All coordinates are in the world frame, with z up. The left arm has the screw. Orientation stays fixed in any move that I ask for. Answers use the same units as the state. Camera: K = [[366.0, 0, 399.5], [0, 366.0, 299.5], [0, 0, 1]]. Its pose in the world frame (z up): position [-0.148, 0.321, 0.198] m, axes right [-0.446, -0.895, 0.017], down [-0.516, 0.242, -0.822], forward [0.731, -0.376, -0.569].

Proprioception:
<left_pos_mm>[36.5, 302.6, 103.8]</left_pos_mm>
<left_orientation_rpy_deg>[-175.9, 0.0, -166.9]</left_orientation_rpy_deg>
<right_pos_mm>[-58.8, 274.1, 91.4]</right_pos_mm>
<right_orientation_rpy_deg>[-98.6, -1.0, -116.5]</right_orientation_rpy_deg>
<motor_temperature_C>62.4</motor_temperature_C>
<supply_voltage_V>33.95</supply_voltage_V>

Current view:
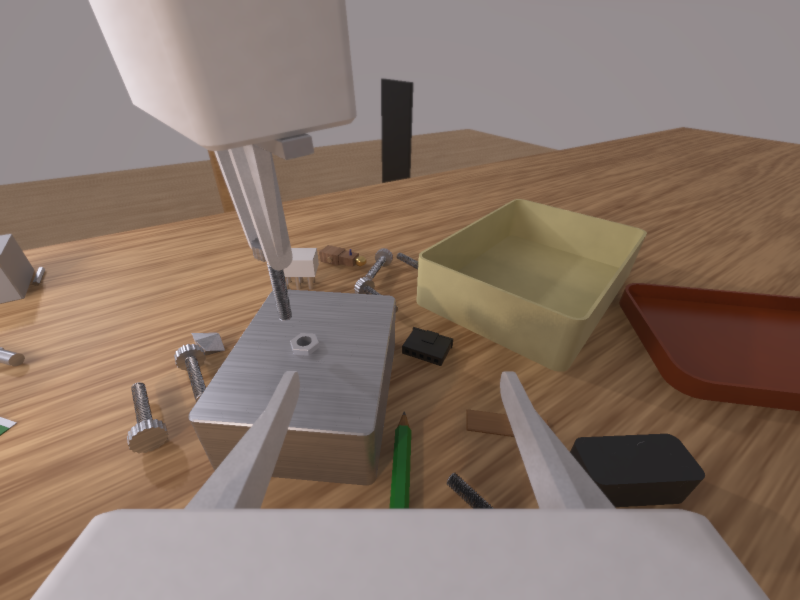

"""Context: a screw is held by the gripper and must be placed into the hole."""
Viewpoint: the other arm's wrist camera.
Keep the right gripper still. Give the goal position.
[-58.8, 274.1, 91.4]
